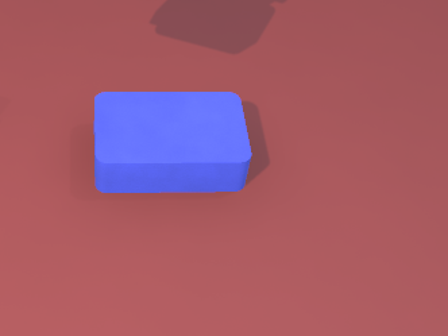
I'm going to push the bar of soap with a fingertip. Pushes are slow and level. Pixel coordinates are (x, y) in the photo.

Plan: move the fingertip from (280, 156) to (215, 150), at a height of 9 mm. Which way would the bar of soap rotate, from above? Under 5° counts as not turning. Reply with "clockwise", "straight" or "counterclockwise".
straight
